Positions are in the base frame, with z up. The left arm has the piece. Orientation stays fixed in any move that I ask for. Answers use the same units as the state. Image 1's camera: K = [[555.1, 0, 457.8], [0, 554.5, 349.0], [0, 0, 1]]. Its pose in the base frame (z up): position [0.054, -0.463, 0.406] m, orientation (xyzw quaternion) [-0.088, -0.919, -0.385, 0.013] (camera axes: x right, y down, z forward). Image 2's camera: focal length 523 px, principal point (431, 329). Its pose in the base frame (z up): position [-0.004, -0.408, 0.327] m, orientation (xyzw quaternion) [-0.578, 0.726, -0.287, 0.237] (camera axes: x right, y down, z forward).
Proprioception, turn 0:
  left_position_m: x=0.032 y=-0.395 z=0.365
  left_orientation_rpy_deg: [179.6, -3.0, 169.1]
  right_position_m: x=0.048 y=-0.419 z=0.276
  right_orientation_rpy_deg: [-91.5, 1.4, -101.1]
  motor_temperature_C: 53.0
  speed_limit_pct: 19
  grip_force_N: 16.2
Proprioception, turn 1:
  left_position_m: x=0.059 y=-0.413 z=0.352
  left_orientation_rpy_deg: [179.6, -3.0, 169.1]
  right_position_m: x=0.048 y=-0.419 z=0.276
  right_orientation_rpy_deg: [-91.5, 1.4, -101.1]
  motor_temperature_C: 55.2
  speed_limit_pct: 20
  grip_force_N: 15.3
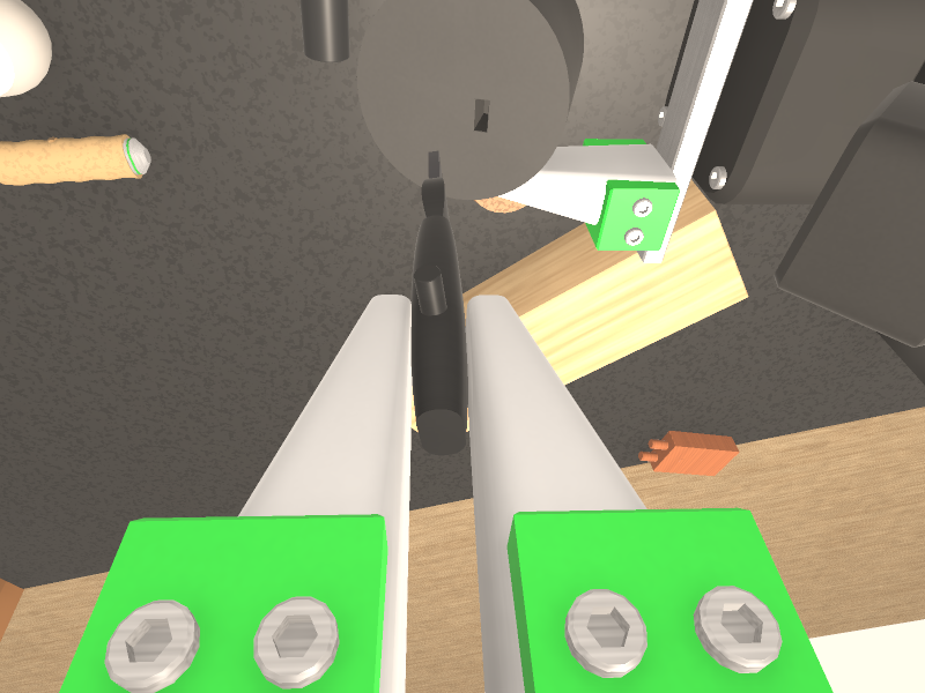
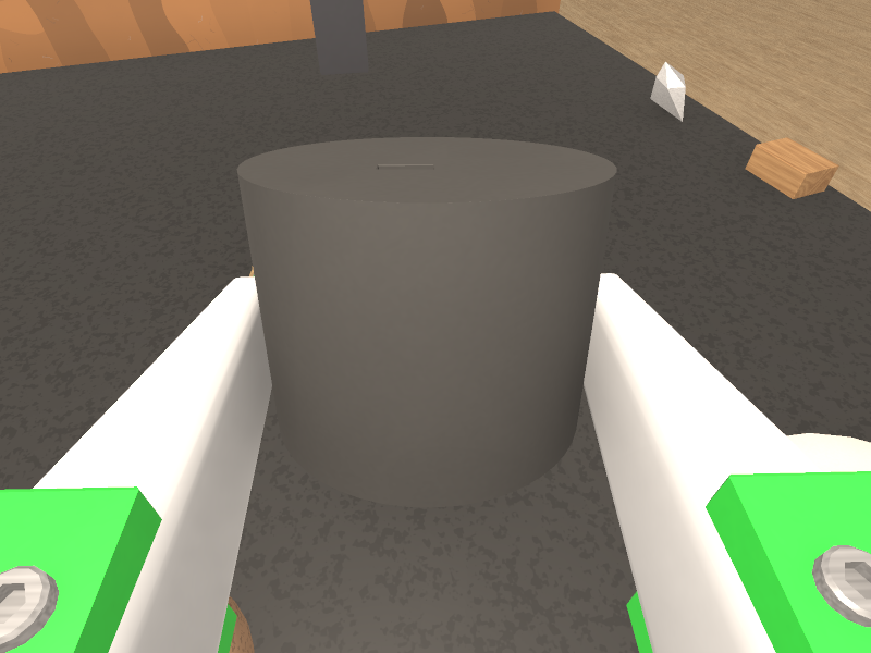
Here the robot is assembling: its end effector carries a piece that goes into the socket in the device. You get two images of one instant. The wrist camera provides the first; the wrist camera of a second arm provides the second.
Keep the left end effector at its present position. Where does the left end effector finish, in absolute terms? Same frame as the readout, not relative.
x=0.059 y=-0.413 z=0.352

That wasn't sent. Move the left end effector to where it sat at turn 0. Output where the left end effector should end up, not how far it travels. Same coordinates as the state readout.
x=0.032 y=-0.395 z=0.365

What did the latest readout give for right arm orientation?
[-91.5, 1.4, -101.1]

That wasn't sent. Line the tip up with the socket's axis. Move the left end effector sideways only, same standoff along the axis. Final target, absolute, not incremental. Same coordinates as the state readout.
x=0.052 y=-0.418 z=0.354
